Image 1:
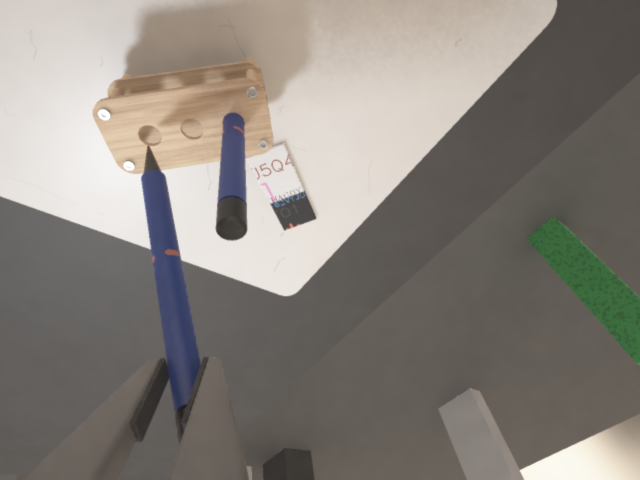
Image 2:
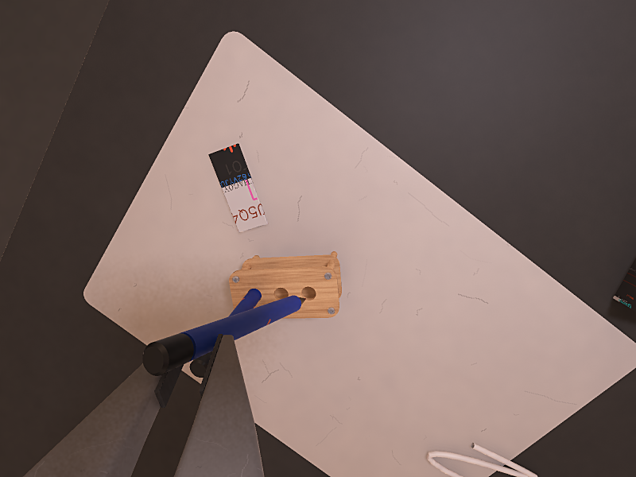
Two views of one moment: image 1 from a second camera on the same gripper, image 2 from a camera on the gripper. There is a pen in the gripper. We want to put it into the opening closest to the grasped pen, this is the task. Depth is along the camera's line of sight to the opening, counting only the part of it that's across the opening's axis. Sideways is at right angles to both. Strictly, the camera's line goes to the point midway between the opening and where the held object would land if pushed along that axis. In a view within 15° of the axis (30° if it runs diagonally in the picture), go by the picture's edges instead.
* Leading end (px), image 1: (148, 146)
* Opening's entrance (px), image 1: (150, 135)
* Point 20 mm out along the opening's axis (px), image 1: (141, 157)
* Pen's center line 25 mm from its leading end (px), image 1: (155, 189)
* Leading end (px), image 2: (305, 298)
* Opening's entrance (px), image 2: (308, 293)
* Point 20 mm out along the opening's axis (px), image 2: (303, 307)
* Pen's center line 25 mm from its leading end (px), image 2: (289, 305)
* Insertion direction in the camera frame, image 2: [0.13, -0.25, 0.96]
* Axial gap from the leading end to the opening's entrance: 0.0093 m
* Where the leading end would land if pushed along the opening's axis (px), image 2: (307, 292)
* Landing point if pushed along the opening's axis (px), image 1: (152, 136)
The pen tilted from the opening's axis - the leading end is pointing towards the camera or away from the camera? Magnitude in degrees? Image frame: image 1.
9° towards
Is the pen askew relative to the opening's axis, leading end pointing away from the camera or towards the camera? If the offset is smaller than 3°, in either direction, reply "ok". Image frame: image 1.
Towards
